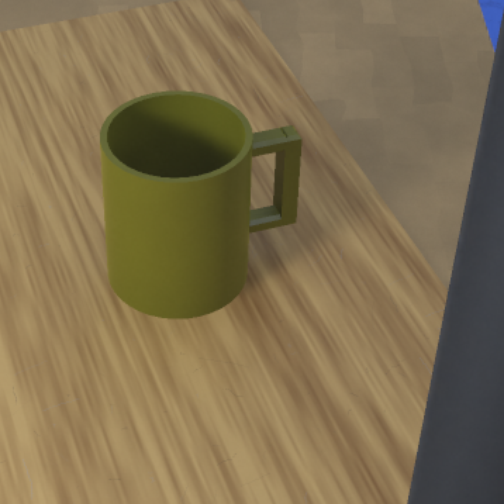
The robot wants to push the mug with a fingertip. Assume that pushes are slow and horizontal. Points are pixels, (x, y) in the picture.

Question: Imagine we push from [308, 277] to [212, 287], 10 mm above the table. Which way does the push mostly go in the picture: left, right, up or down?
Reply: left

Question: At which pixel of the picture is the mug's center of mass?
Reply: [188, 211]

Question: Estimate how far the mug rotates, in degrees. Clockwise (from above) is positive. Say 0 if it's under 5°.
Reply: 29
